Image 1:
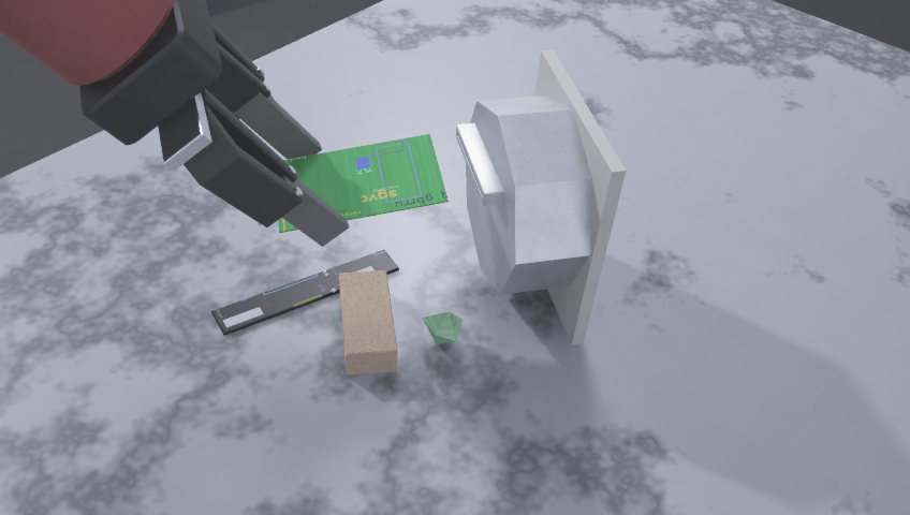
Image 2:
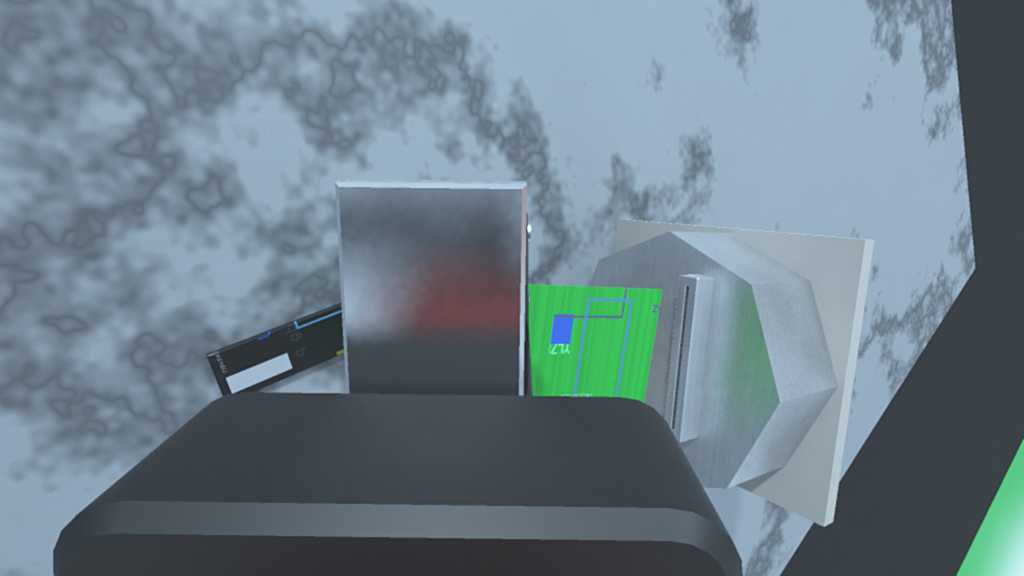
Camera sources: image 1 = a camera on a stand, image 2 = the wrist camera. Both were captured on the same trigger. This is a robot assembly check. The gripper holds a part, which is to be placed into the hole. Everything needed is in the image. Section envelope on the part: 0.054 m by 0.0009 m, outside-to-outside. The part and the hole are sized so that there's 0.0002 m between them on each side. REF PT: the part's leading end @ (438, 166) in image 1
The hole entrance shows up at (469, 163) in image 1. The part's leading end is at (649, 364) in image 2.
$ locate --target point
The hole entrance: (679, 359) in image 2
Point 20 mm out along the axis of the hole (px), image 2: (642, 365)
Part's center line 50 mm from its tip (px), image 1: (344, 183)
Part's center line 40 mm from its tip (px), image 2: (553, 368)
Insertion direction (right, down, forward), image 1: [0.97, -0.11, 0.21]
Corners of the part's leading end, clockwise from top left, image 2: (660, 293), (662, 293), (639, 433), (637, 432)
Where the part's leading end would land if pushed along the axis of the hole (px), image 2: (679, 359)

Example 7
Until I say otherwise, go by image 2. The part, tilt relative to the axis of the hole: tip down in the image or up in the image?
Down

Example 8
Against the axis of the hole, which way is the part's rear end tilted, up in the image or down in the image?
Up

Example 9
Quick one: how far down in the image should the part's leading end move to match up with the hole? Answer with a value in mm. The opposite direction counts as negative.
-0.1
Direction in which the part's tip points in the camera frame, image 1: [0.98, -0.19, 0.08]

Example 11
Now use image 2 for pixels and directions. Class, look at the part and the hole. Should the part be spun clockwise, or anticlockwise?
anticlockwise

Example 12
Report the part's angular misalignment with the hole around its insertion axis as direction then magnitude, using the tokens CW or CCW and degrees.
CW 3

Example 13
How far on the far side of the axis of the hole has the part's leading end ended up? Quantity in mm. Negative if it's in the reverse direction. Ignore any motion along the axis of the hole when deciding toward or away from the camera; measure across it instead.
-0.1
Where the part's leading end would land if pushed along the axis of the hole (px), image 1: (469, 163)
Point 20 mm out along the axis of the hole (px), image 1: (432, 167)

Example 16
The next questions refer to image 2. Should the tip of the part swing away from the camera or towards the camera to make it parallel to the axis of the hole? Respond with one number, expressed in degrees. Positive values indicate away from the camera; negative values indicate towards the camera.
7
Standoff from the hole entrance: 16.5 mm

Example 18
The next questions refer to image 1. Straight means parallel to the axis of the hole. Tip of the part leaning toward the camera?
Yes

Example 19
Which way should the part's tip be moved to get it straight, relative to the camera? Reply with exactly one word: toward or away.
away
